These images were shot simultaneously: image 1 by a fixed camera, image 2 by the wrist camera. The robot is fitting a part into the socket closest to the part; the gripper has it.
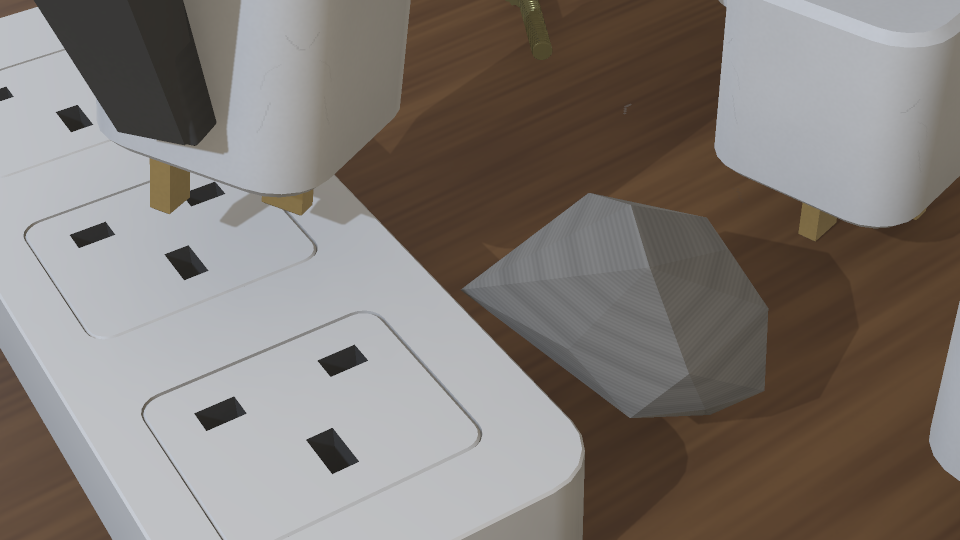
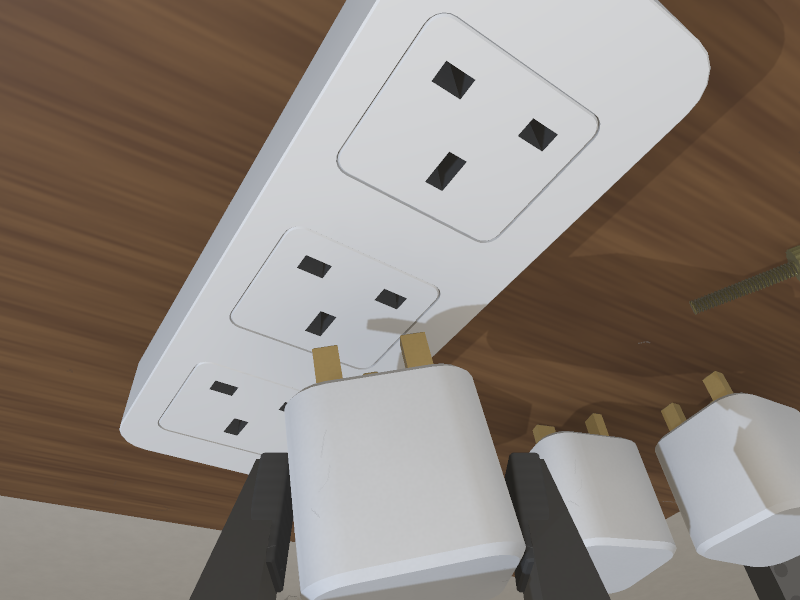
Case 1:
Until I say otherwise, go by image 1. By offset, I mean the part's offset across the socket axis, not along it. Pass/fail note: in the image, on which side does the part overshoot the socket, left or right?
Right
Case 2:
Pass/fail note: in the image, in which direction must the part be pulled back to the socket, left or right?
Left
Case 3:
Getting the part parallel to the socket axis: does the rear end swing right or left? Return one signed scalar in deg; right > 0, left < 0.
-9
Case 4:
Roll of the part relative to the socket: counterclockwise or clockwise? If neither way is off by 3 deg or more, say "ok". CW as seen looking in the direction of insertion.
Counterclockwise
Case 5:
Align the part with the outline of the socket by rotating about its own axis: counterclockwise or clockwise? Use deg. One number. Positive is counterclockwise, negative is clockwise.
-34
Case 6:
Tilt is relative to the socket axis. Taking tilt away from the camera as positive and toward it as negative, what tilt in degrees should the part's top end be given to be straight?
-2°
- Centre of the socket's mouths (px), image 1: (169, 240)
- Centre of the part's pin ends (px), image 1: (250, 192)
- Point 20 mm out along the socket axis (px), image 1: (151, 149)
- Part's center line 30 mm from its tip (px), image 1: (255, 41)
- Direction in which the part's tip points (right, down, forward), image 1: [-0.12, 0.81, 0.58]
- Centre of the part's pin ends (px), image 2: (369, 364)
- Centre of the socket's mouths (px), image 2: (334, 306)
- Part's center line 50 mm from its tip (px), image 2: (408, 559)
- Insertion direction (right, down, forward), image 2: [-0.07, -0.71, 0.70]
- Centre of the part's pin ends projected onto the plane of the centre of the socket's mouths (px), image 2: (368, 338)
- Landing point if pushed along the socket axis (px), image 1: (255, 231)
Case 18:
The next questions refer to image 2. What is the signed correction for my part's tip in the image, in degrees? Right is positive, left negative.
7°
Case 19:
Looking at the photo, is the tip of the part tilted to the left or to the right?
To the left.
